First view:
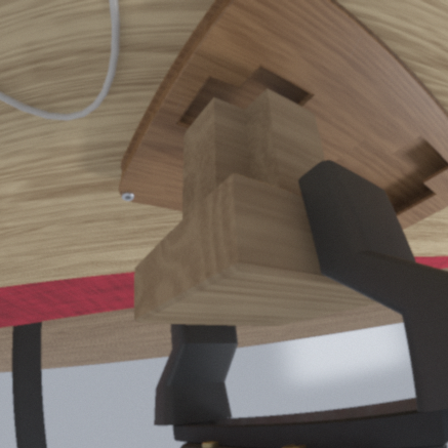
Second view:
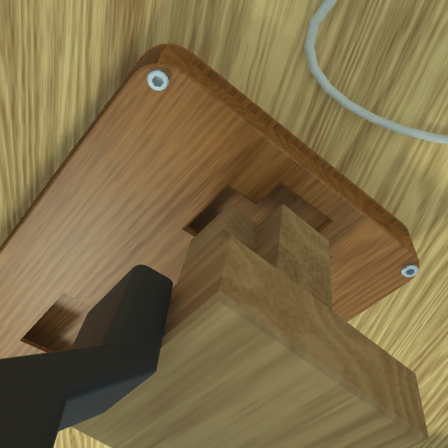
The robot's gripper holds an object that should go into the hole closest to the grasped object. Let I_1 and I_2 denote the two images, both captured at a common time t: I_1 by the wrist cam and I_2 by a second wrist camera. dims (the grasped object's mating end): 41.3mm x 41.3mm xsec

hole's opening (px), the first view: (248, 122)
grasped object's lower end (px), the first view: (251, 136)
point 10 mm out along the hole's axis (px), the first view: (252, 141)
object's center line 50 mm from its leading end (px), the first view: (264, 275)
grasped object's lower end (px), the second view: (260, 260)
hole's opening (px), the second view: (258, 243)
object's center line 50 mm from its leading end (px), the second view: (242, 393)
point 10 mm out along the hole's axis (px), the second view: (258, 264)
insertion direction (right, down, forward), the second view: [0.01, -0.63, 0.78]
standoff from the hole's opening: 7.9 mm
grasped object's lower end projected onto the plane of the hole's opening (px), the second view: (260, 243)
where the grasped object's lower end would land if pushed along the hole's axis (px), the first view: (248, 121)
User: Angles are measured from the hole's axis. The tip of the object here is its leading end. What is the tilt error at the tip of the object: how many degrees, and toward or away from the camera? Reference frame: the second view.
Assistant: 4.2° away from the camera
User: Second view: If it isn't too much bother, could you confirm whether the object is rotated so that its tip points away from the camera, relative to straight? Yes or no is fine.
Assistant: Yes
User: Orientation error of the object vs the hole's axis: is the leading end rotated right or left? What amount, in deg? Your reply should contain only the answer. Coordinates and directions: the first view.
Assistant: right, 4.3 degrees
